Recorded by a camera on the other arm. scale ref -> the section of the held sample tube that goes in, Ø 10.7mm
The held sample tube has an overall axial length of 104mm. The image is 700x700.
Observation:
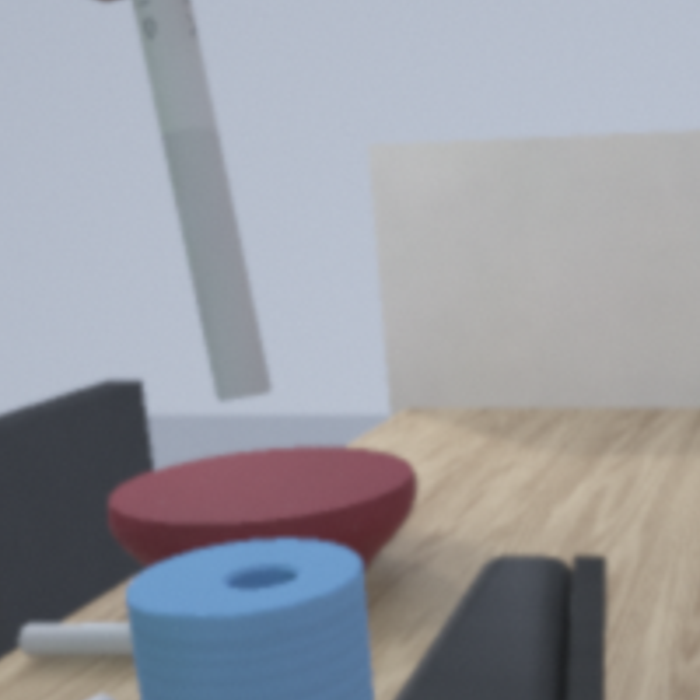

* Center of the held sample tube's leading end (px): x=245, y=397
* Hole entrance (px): x=262, y=575
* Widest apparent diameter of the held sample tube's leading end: 50 px
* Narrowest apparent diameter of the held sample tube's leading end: 1 px
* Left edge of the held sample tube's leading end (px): x=220, y=402
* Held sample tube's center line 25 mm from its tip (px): x=218, y=271
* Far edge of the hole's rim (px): x=261, y=565
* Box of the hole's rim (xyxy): [227, 564, 296, 587]
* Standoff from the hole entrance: 36.7 mm
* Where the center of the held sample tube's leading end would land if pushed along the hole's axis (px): x=265, y=573
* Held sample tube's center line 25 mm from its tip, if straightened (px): x=231, y=270
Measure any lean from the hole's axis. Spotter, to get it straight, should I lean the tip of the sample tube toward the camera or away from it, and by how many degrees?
Away from the camera, 10°
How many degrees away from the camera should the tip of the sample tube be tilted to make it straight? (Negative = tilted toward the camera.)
10°
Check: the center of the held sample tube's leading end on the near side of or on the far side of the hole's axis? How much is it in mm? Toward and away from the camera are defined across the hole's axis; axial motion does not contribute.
Can't tell exactly from this view: somewhere between 6.0 mm to the near side and 4.0 mm to the far side. A closer look or another angle would help.
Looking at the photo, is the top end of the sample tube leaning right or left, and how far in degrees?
Left, 5°
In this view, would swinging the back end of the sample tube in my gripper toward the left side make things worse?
Yes
